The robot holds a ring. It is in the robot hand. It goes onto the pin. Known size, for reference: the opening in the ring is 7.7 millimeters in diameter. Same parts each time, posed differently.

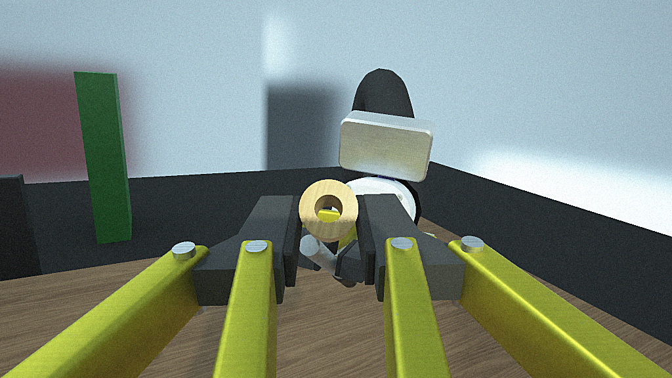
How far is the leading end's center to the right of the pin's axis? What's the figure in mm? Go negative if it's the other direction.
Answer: 7
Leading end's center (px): (328, 217)

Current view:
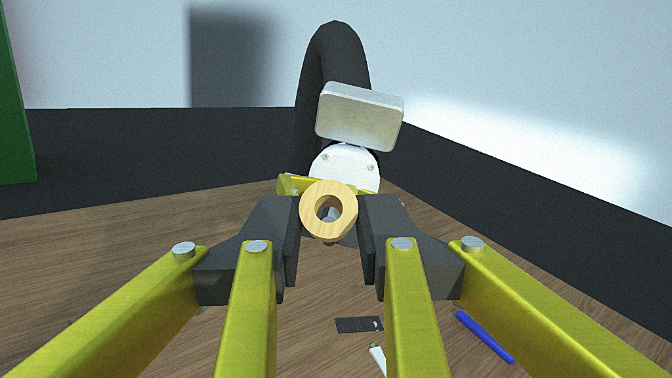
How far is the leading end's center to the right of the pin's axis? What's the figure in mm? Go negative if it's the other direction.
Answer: 0
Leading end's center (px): (328, 217)

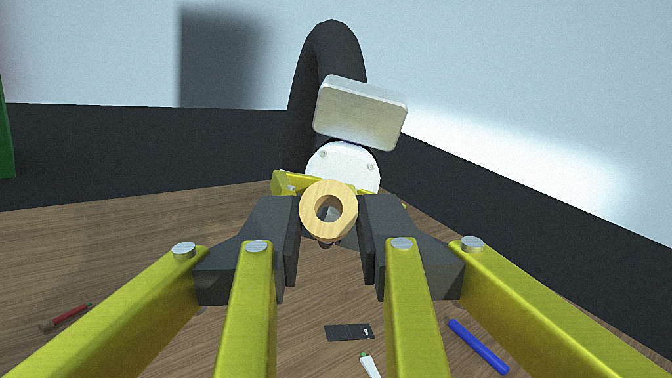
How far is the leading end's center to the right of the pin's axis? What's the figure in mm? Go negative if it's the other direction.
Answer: -2
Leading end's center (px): (328, 217)

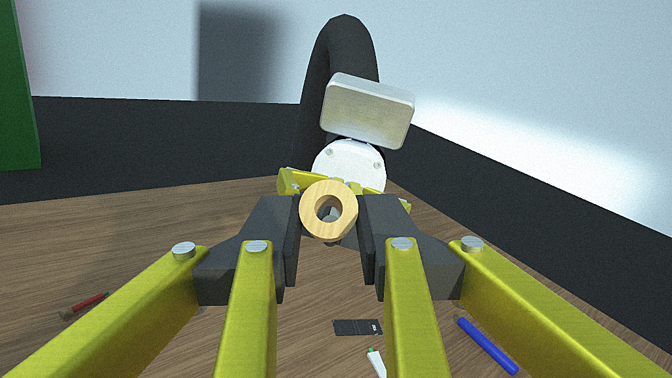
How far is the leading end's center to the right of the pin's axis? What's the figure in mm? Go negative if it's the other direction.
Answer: -1
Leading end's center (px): (328, 217)

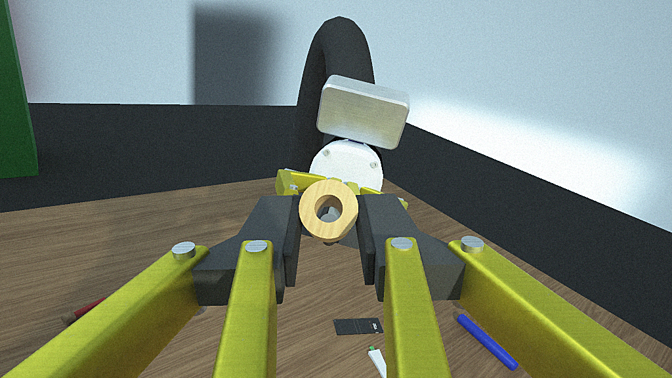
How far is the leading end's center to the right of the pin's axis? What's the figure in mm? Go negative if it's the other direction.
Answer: 0
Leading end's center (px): (328, 217)

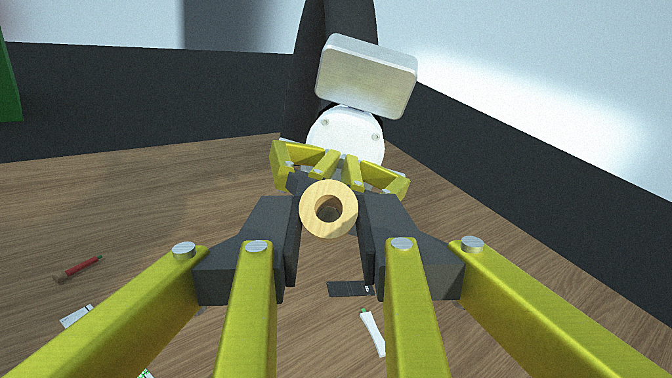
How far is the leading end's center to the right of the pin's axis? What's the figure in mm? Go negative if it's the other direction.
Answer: 0
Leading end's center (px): (328, 217)

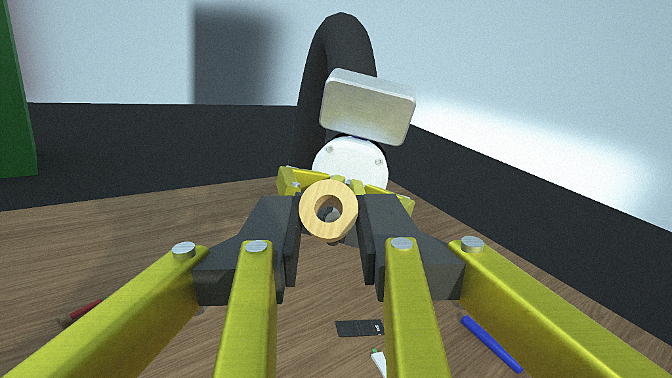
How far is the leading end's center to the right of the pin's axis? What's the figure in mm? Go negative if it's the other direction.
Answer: -2
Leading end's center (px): (328, 217)

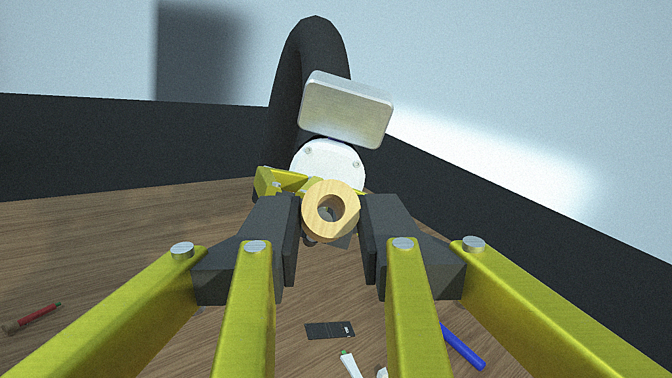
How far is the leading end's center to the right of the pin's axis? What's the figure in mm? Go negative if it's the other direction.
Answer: 0
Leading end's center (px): (324, 218)
